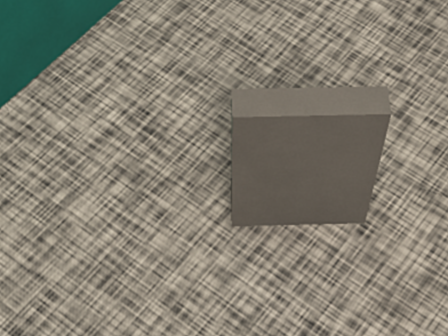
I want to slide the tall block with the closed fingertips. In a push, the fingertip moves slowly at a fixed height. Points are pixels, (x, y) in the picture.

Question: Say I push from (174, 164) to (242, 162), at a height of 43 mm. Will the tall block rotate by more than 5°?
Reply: No.
